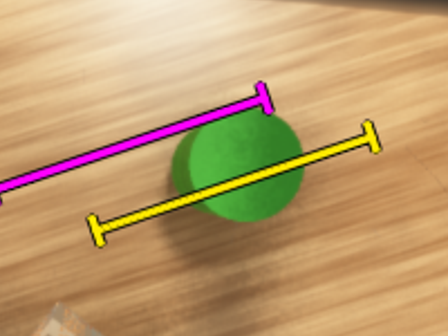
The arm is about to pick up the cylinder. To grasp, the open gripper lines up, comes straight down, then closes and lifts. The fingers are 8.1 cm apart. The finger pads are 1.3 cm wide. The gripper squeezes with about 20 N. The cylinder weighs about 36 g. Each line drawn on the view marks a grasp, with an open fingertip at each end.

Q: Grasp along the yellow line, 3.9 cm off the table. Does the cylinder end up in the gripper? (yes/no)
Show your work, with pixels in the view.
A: Open fingertips: (96, 230) and (371, 137)
Way in: clear.
The fingers overlap it by 1.9 cm from their tips.
Width at the pads: 2.9 cm
Once gripped, the pads press on it head-on.
Weight: about 36 g
Center of mass: (230, 166), 0.5 cm horizontally from the middle of where it's gripped
The pads can hold that.
Answer: yes
